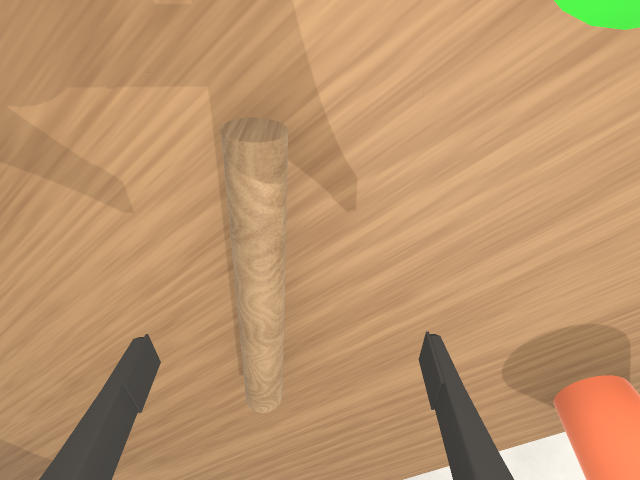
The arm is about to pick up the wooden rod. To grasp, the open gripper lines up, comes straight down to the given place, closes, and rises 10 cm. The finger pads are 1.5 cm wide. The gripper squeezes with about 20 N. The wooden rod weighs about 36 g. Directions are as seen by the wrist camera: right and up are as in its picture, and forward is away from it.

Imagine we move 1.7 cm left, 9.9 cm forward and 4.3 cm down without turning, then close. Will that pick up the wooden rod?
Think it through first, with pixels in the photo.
Open fingertips: (201, 371) and (345, 370)
Their height above the table: 0.3 cm
Way in: clear.
The fingers overlap it by 1.8 cm from their tips.
Width at the pads: 2.1 cm
Once gripped, the pads press on it head-on.
Weight: about 36 g
Center of mass: (260, 300), 6.8 cm horizontally from the middle of where it's gripped
The pads can hold that.
Answer: Yes

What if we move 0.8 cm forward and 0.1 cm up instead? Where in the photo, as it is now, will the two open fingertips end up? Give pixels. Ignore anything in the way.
(165, 337) and (415, 335)

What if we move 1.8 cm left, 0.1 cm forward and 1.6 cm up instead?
(100, 296) and (363, 293)

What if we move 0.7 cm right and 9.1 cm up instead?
(175, 61) and (442, 59)

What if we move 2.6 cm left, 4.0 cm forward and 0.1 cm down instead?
(135, 322) and (334, 320)
